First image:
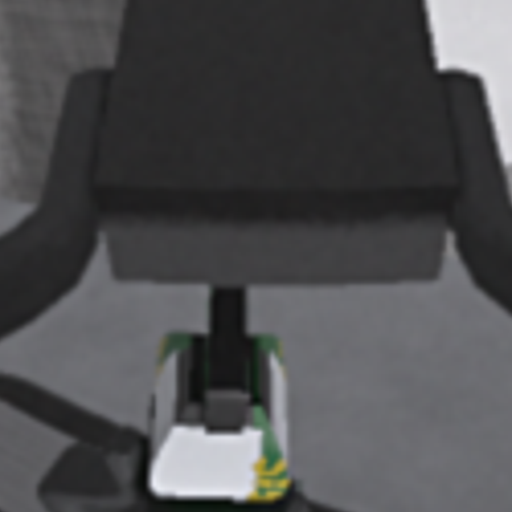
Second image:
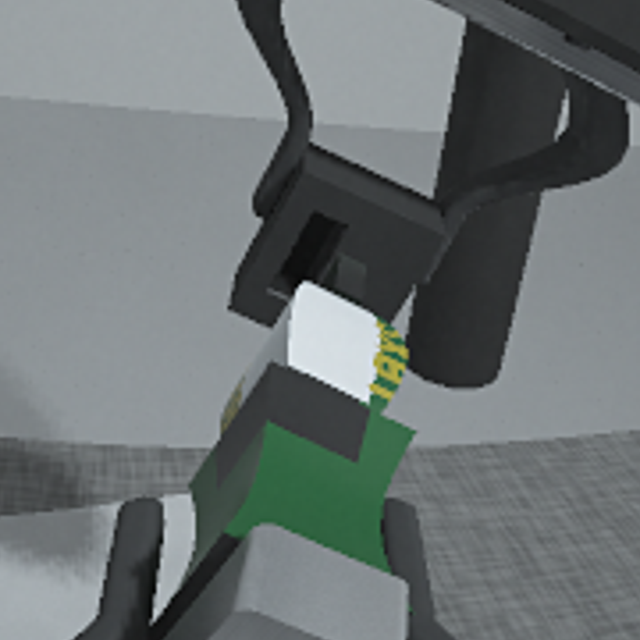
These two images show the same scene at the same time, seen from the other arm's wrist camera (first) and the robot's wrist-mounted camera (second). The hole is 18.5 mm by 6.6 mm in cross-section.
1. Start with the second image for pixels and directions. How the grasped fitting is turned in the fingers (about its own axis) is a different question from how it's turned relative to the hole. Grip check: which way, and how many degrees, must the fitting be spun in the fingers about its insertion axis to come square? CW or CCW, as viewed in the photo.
CCW 27°
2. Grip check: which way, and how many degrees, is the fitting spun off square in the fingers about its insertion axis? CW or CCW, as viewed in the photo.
CW 27°
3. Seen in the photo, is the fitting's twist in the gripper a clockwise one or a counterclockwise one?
It's a clockwise twist.
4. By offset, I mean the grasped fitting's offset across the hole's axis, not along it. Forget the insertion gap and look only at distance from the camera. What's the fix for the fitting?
Move it away from the camera.
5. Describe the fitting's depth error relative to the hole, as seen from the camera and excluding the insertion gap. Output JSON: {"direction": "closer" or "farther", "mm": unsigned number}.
{"direction": "closer", "mm": 7}
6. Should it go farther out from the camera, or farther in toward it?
Farther out from the camera, 7 mm.
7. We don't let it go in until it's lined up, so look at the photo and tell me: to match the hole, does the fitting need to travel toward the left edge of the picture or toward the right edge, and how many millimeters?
Toward the left edge, 4 mm
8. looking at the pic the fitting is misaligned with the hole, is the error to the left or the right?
to the right
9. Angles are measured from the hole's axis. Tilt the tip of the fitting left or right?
Left
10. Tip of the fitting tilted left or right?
Right
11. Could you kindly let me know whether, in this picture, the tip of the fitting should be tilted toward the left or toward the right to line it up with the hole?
The tip should be tilted toward the left.
